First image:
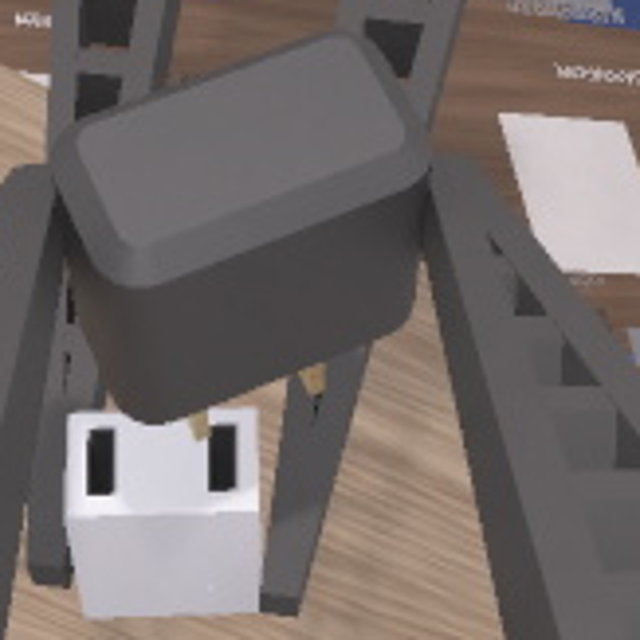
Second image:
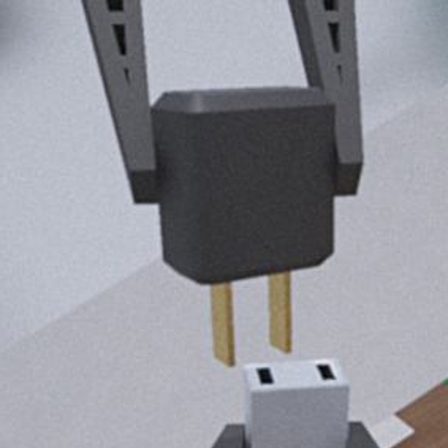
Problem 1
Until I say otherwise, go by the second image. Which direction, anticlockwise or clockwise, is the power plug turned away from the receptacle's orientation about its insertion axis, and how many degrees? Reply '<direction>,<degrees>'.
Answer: anticlockwise,22.4
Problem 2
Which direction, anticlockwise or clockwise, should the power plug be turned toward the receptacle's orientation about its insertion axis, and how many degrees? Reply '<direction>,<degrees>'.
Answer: clockwise,22.4
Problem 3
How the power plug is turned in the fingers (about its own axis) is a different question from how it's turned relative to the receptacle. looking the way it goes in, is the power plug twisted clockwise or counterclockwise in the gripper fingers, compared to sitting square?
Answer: counterclockwise
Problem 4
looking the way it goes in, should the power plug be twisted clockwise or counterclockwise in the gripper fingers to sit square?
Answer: clockwise
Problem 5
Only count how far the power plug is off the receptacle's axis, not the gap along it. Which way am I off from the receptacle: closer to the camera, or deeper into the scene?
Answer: Closer to the camera.
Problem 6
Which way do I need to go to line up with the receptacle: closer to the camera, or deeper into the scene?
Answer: Deeper into the scene.
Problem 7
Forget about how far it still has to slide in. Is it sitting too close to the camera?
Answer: Yes
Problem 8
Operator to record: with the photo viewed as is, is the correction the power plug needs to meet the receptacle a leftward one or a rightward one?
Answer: Rightward
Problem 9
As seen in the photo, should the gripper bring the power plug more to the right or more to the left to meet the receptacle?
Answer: It should bring it more to the right.
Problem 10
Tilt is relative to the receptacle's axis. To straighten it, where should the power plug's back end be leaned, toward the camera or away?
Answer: It should be leaned toward the camera.
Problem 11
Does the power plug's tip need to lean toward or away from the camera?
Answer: It needs to lean away from the camera.
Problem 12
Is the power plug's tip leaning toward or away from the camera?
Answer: It's leaning toward the camera.
